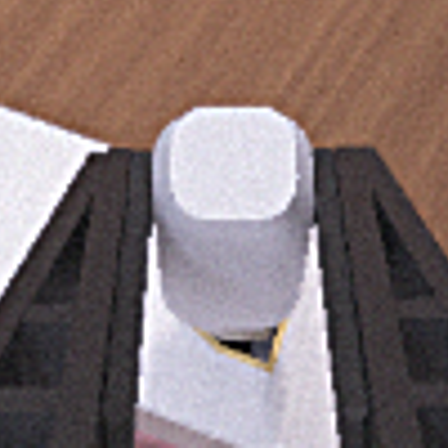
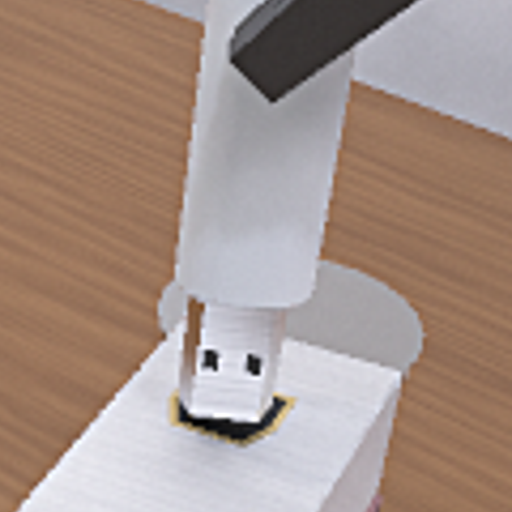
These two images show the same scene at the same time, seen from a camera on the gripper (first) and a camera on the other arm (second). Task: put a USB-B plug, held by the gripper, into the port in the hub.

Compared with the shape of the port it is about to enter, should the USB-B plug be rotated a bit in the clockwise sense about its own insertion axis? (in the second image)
Yes
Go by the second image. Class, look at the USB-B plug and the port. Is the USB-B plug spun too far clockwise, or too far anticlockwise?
anticlockwise
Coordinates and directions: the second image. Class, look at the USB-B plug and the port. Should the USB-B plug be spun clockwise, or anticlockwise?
clockwise
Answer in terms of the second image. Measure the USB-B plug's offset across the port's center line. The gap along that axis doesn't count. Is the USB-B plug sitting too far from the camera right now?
No
